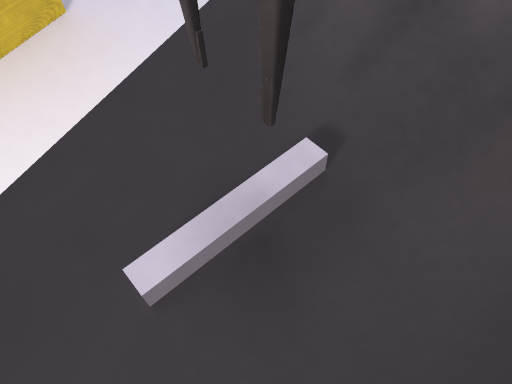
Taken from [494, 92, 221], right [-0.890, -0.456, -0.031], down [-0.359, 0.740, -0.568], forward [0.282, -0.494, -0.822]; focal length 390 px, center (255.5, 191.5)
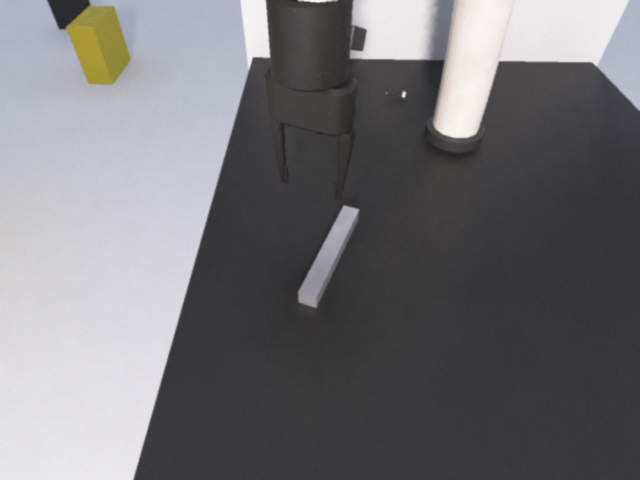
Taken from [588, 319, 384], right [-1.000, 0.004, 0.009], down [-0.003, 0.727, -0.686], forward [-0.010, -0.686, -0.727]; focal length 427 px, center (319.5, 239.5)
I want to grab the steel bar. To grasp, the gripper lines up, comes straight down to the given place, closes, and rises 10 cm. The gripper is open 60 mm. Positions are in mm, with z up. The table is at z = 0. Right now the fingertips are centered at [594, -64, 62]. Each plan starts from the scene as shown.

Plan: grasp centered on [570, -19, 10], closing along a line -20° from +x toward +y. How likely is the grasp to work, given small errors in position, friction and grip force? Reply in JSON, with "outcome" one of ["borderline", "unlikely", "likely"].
{"outcome": "likely"}

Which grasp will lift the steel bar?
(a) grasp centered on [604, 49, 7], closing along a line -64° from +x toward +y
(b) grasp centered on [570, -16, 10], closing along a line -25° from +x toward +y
(b)

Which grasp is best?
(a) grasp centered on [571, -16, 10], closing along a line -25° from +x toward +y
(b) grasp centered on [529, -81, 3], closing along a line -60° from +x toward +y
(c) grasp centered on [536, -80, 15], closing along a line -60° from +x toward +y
(a)

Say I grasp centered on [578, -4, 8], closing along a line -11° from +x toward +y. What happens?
It's held firmly, and lifts cleanly.

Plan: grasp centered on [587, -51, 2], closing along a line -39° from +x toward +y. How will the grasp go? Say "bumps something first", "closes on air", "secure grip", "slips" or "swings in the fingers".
bumps something first

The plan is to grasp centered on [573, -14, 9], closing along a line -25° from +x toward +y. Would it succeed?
Yes.

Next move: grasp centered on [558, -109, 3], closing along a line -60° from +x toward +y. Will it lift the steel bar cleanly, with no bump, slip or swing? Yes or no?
No

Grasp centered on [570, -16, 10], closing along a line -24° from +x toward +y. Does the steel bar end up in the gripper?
Yes.

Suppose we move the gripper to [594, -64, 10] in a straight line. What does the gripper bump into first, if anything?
The steel bar
